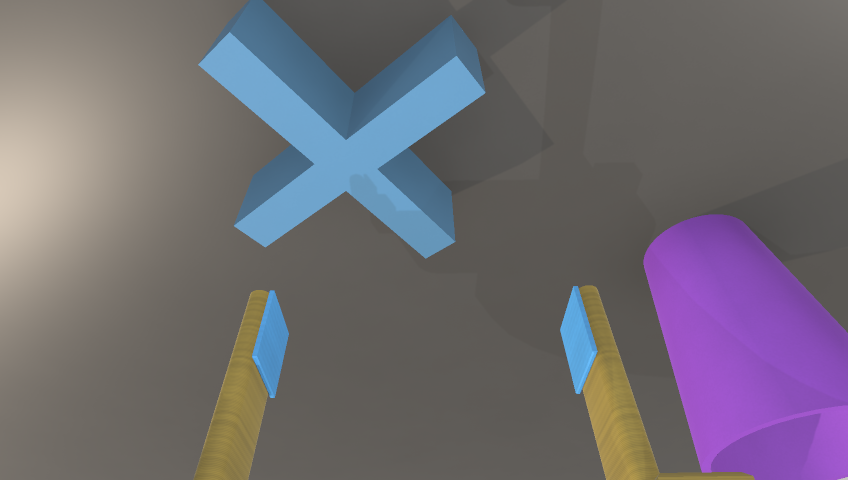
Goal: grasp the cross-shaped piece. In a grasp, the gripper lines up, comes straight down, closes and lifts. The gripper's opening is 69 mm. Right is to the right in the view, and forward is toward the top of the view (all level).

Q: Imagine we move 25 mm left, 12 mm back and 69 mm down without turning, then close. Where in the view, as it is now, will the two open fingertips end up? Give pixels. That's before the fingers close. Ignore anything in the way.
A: [256, 178] and [449, 176]

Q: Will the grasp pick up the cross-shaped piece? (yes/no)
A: no
